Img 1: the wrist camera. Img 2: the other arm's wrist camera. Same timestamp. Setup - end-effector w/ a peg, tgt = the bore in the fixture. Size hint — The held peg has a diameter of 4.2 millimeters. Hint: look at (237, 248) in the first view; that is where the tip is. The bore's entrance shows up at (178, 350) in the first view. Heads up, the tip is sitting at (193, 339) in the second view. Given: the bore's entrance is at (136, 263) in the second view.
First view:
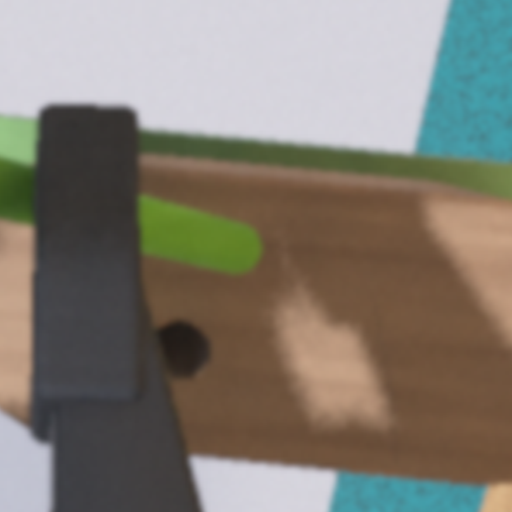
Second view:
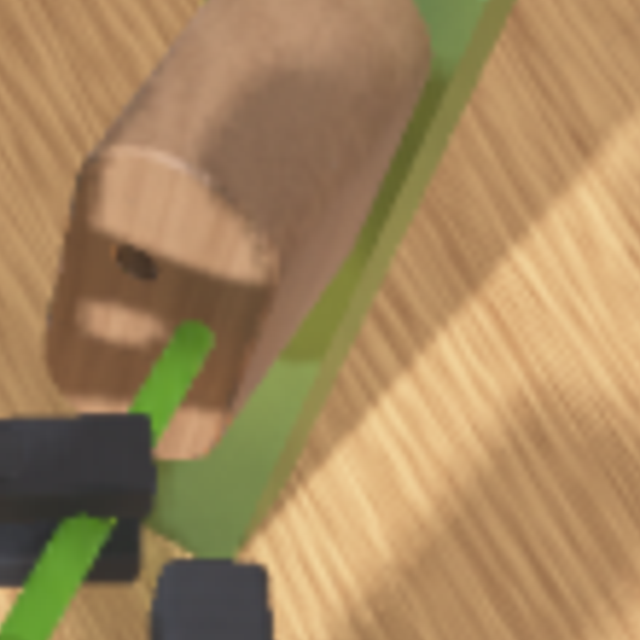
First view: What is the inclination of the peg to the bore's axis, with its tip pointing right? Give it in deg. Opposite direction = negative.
+31

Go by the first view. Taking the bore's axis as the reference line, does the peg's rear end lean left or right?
Left

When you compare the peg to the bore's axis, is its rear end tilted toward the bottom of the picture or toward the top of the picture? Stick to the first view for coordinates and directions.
Up

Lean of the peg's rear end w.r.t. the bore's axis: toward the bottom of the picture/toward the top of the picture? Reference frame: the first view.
Up

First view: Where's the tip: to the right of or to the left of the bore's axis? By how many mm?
Right, 4.6 mm

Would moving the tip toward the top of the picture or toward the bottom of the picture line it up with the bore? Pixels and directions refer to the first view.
Down
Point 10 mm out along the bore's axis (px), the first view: (187, 367)
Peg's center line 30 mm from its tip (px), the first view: (47, 199)
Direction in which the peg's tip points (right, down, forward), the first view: [0.57, 0.13, 0.81]
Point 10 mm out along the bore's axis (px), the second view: (86, 330)
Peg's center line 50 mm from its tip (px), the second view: (67, 558)
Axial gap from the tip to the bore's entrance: 2.3 mm
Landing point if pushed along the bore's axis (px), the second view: (204, 323)
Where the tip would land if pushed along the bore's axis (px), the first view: (234, 246)

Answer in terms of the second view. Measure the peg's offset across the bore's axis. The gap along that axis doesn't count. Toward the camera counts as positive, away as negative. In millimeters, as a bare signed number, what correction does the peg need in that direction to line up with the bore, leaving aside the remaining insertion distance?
2.0

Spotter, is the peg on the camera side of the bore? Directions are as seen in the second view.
No
